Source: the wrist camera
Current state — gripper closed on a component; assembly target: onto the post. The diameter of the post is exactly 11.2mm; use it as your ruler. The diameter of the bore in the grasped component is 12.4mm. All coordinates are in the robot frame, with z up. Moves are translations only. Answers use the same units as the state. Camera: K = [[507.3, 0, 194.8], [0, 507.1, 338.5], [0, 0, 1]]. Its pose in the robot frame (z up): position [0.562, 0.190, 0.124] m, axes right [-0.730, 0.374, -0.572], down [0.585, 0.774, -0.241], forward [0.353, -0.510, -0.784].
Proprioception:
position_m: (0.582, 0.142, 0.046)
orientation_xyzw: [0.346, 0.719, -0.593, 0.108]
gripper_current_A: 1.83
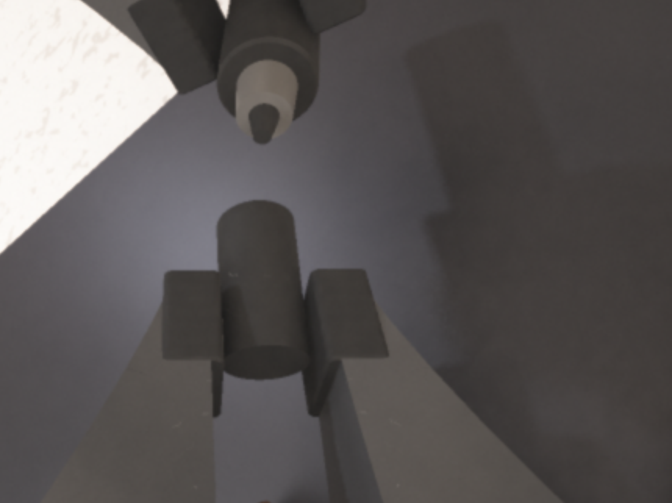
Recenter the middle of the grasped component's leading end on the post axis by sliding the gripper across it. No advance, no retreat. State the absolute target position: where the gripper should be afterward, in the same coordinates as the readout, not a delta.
(0.573, 0.144, 0.060)
